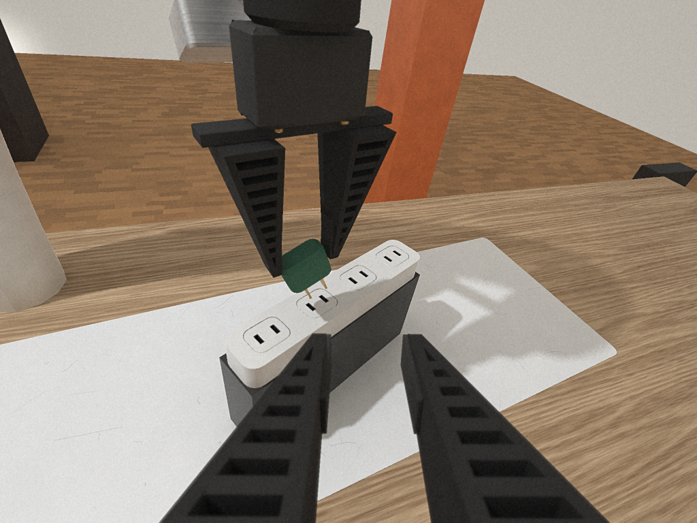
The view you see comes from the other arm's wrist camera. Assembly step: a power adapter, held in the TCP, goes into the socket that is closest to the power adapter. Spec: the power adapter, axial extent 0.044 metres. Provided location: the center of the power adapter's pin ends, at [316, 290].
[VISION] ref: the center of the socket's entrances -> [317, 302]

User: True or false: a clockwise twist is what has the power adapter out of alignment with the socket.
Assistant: True
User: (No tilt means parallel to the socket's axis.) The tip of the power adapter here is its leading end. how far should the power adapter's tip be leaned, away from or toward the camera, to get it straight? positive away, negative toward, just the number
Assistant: -16°
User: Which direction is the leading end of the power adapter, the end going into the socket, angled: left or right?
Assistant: right
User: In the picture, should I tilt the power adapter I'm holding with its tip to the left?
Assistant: Yes
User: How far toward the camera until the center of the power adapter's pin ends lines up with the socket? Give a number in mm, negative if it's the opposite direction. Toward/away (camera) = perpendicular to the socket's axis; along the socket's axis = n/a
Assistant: -1.2
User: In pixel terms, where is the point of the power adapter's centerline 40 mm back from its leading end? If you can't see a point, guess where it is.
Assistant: [300, 258]
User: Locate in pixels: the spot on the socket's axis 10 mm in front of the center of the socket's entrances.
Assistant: [318, 293]
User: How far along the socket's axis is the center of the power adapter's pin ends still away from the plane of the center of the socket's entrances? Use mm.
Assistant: 13.3 mm
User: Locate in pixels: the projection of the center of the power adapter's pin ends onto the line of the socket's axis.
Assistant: [318, 289]
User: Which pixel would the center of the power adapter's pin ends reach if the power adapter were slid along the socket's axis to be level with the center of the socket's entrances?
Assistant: [315, 303]
